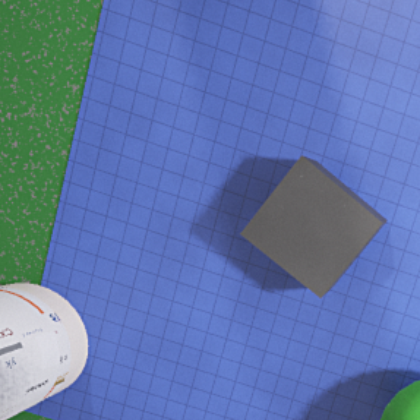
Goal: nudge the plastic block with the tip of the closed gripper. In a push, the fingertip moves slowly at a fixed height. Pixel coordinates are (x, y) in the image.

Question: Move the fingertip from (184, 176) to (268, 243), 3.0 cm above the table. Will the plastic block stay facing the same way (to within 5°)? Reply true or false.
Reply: false
